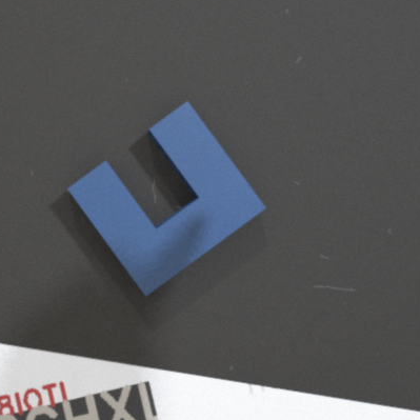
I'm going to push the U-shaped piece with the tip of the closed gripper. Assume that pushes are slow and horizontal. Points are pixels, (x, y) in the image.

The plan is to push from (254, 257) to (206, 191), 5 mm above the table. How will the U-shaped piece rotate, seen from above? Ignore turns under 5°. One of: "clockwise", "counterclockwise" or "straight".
counterclockwise
